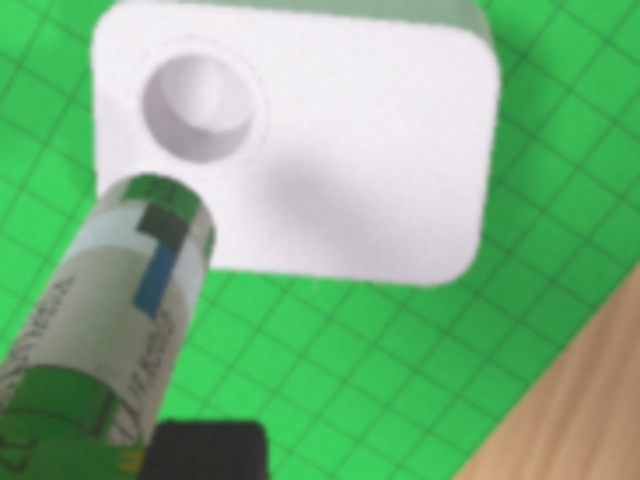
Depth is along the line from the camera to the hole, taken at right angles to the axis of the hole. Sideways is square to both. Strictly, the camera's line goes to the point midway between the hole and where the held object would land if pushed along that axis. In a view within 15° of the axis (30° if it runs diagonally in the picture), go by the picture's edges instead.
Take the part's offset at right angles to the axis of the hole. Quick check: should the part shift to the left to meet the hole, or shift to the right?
It should shift to the left.
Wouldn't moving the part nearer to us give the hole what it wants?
Yes
